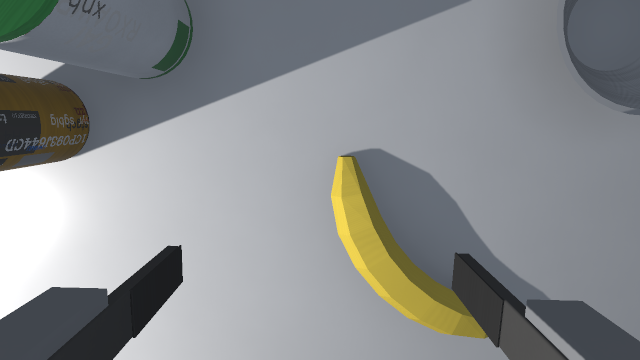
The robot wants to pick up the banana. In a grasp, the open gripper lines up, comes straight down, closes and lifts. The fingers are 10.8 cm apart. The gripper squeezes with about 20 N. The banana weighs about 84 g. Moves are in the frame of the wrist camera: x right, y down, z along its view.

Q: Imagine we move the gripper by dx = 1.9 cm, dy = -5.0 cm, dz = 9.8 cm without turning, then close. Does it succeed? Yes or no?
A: Yes
